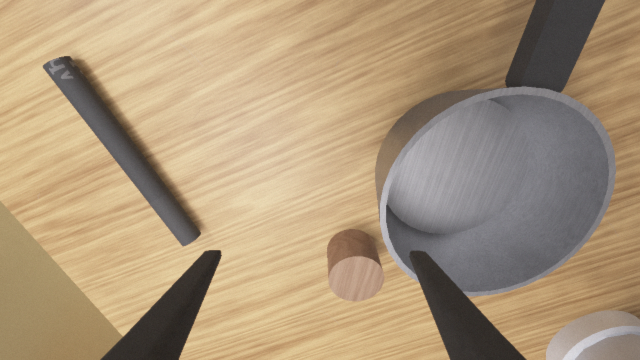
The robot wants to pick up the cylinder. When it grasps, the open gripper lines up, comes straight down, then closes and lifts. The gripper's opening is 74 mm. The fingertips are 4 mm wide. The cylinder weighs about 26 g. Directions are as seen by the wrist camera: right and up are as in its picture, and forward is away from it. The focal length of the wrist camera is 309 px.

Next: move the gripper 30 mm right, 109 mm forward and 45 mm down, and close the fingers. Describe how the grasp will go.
It's held firmly, and lifts cleanly.

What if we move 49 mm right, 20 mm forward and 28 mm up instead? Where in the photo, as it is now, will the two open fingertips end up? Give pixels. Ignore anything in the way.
(341, 181) and (502, 182)

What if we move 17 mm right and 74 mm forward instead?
(285, 225) and (402, 226)

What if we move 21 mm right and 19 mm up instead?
(276, 204) and (463, 205)

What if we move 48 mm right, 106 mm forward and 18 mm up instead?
(333, 194) and (433, 194)
